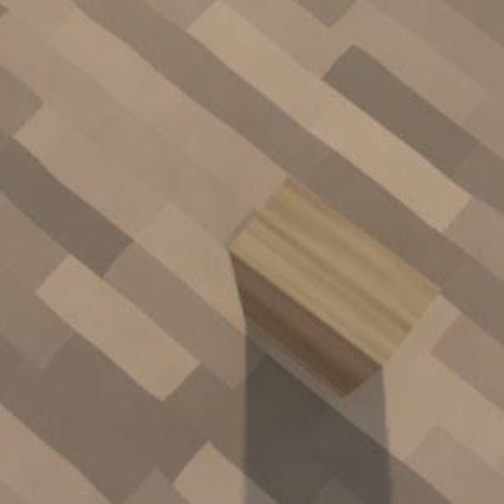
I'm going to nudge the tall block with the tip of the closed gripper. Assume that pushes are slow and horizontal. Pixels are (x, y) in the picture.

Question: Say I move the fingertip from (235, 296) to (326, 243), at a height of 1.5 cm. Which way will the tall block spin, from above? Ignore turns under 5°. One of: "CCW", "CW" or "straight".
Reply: CW

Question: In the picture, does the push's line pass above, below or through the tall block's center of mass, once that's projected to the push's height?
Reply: Above it

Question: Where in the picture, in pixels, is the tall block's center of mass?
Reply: (321, 309)

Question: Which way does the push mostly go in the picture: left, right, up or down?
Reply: right
